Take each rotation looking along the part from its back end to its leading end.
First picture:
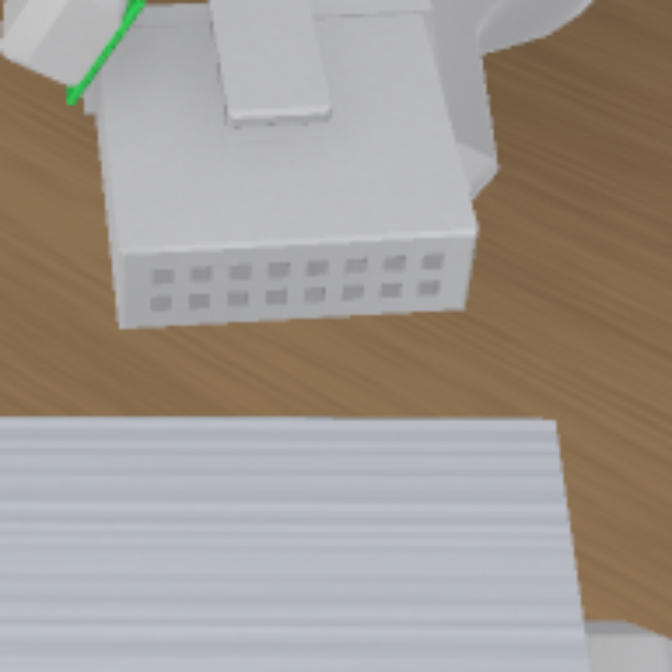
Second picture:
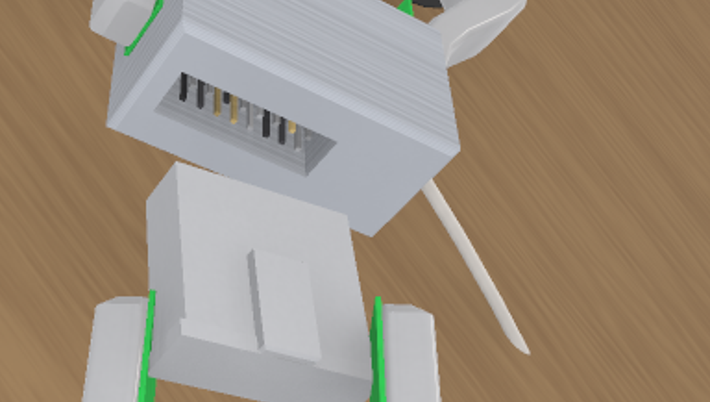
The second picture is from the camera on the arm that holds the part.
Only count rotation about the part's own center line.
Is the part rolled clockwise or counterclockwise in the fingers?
clockwise

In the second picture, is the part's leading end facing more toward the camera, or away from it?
away

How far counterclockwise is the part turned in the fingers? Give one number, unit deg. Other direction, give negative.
-30
